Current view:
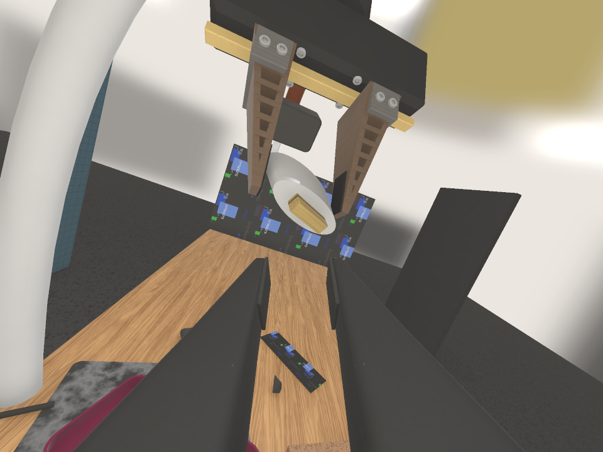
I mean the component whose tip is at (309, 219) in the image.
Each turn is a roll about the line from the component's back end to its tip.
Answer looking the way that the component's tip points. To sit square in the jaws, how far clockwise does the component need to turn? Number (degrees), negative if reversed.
26

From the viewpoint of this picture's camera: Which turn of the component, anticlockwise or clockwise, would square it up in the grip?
Anticlockwise
